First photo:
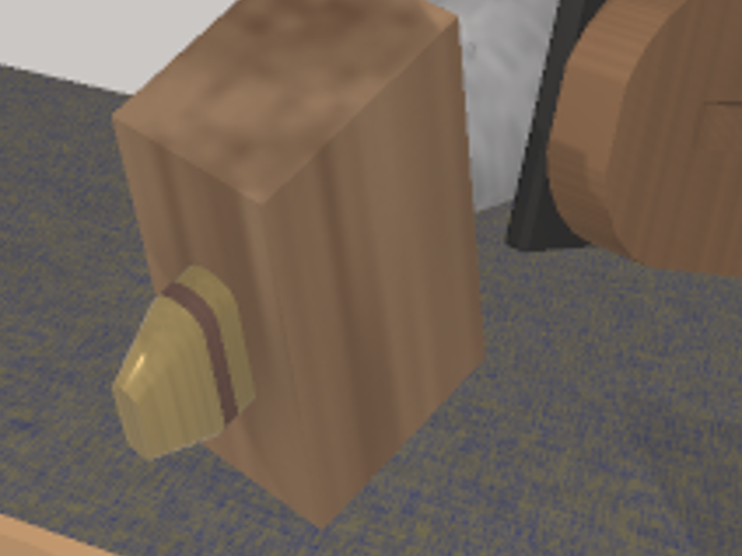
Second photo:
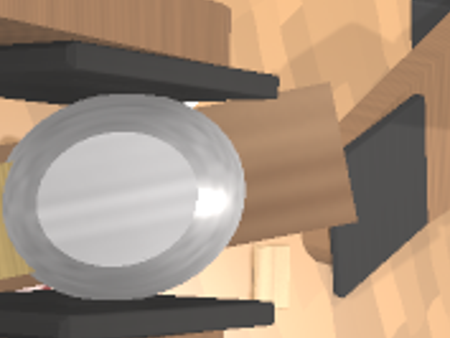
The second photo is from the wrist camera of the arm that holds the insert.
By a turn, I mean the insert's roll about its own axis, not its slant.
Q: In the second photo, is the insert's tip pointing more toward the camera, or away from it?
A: away
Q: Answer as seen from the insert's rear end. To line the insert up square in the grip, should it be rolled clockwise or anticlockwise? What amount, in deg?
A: 12.5° clockwise
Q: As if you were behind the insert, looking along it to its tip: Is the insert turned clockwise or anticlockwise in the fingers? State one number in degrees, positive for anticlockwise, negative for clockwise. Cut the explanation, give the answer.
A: 12.5
